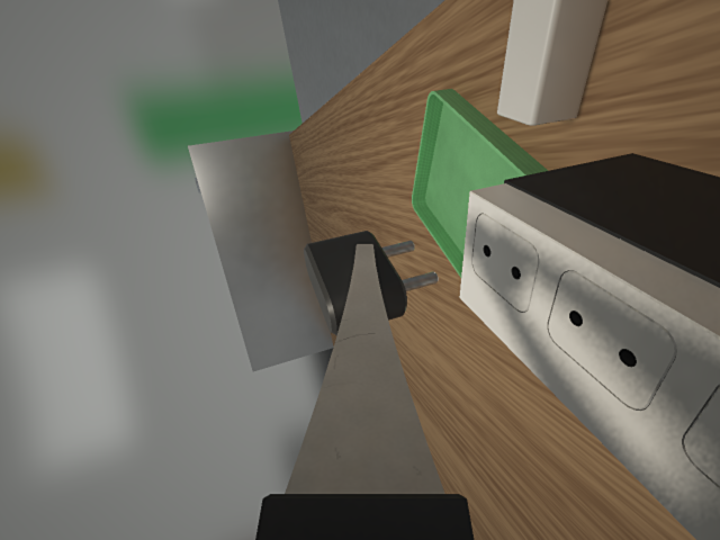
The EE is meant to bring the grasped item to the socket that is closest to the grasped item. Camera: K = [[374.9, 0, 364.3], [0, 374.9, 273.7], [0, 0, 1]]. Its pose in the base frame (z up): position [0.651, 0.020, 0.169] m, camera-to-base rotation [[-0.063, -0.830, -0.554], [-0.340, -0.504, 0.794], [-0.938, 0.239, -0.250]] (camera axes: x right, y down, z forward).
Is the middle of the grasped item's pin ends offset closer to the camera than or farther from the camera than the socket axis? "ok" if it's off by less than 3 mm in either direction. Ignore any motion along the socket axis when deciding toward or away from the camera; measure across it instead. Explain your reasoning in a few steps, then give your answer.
Leading end at (423, 260), socket at (500, 261)
Gap along the axis ≈ 35.5 mm
Pushed straight in, it lands at (503, 240)
Its miss has a component of 8.7 px closer to the camera
Scale that way ≈ 1.5 px/mm
Offset = 8.7 / 1.5 = 5.8 mm
=> closer
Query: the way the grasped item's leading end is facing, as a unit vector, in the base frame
[0.00, 0.00, -1.00]
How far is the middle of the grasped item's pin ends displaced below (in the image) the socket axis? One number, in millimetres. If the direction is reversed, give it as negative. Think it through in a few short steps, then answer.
Leading end at (423, 260), socket at (500, 261)
Gap along the axis ≈ 35.5 mm
Pushed straight in, it lands at (503, 240)
Its miss has a component of 19.8 px up in the image
Scale that way ≈ 2.47 px/mm
Offset = 19.8 / 2.47 = 8.0 mm
=> -8.0
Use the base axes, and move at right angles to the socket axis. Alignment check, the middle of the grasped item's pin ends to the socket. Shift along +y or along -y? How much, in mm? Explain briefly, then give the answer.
Move down in the image ≈ 8.0 mm, along [-0.80, -0.60, 0.00]
Move farther from the camera ≈ 5.8 mm, along [-0.60, 0.80, 0.00]
y: 8.0 × -0.6 + 5.8 × 0.8 = -0.2 mm
=> 0.2 mm -y
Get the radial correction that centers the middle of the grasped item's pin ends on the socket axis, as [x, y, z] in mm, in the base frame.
[-9.9, -0.2, 0.0]
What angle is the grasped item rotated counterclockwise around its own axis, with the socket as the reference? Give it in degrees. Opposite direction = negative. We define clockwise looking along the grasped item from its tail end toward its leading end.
-11
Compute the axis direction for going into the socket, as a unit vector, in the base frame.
[0.00, 0.00, -1.00]
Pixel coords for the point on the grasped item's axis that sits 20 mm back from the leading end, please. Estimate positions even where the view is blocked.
(374, 273)
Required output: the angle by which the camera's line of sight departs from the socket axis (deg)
56
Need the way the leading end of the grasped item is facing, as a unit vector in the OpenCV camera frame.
[0.94, -0.24, 0.25]
